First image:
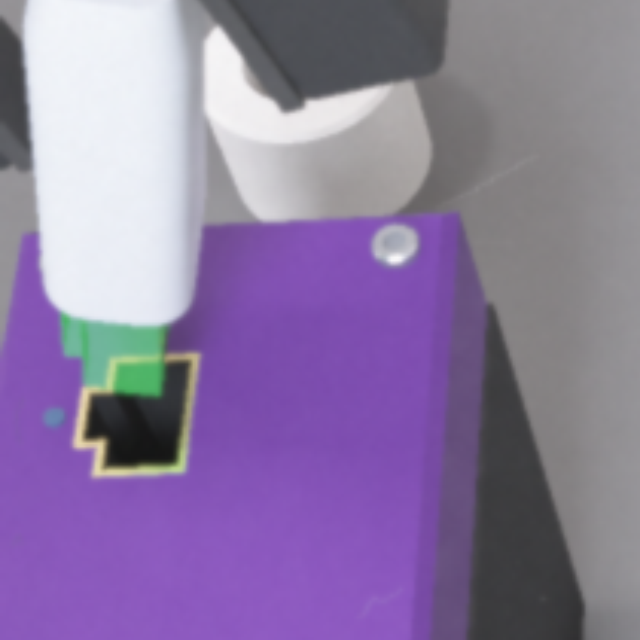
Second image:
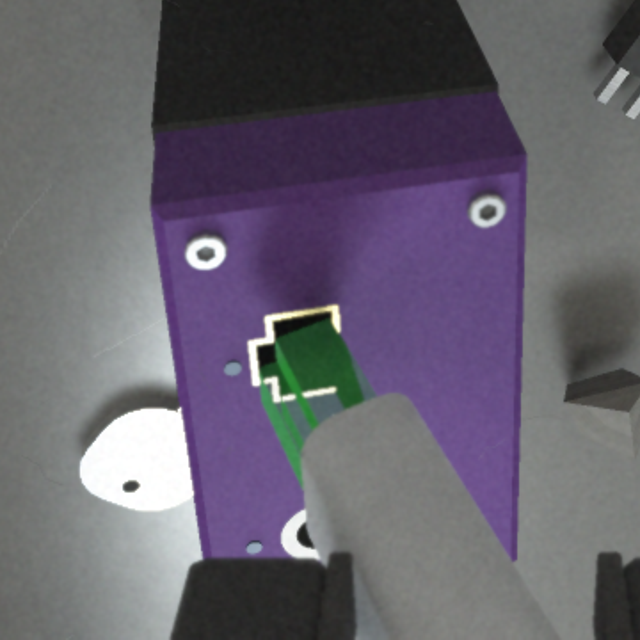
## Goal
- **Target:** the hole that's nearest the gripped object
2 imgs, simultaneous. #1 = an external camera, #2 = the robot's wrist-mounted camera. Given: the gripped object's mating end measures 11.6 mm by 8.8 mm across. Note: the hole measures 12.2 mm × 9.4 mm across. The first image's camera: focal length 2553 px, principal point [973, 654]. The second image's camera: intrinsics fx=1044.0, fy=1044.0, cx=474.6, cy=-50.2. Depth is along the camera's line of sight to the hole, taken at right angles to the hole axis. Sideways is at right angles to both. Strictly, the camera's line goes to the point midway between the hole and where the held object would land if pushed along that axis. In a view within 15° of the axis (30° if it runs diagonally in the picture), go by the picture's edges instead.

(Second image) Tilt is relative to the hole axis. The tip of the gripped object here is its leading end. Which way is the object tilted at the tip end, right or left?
Left

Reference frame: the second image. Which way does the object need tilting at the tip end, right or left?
Right

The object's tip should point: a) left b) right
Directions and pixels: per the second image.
b

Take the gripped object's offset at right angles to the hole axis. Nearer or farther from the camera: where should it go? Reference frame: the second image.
farther

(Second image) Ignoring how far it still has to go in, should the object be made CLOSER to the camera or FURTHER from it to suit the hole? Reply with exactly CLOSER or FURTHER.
FURTHER
